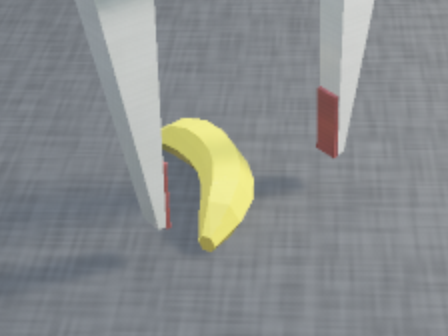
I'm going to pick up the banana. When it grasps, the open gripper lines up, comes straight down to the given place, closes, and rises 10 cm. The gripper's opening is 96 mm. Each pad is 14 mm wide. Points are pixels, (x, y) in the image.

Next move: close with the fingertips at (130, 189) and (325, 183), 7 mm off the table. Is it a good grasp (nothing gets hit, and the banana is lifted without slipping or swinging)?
Yes
